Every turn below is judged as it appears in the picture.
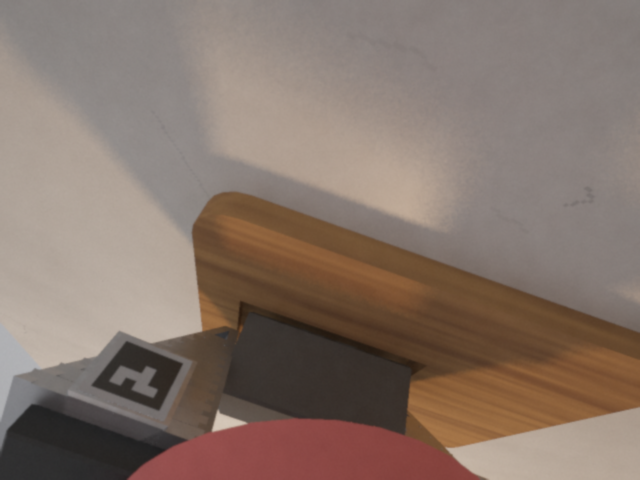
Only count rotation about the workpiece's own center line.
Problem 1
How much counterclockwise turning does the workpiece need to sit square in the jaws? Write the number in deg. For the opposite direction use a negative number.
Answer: -11
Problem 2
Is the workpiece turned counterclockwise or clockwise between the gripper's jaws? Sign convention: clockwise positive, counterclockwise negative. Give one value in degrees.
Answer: -11
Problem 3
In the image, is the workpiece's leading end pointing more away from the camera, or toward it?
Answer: away
